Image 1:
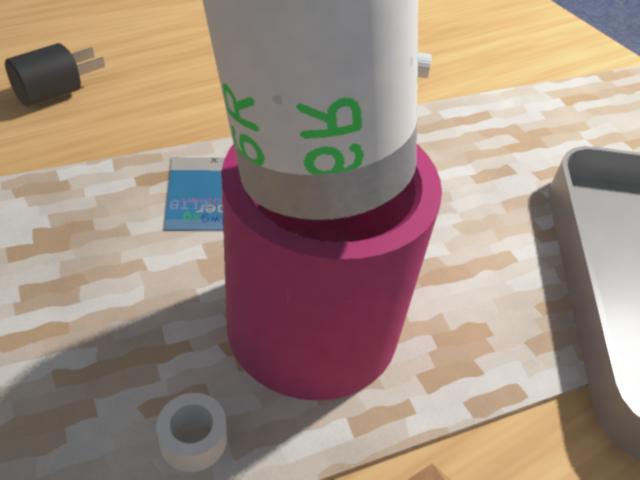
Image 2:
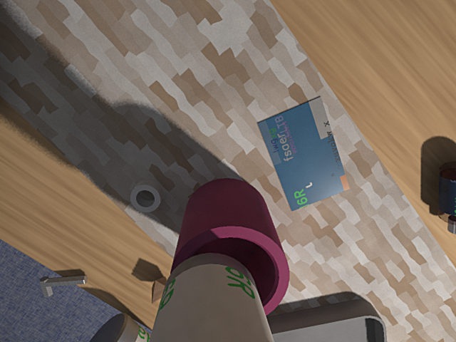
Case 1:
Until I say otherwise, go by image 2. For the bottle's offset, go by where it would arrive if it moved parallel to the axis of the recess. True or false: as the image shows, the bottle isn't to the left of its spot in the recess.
False
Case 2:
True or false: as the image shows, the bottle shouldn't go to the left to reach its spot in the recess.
True
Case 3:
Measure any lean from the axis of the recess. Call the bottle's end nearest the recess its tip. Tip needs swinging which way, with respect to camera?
Toward the camera.
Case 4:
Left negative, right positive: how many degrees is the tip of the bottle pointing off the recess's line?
-2°
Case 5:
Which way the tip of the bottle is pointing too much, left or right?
It points too much to the left.
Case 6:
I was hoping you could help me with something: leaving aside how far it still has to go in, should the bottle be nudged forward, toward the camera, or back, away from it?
forward
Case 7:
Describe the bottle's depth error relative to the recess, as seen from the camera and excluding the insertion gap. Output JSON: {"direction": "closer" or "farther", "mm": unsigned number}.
{"direction": "farther", "mm": 1.0}
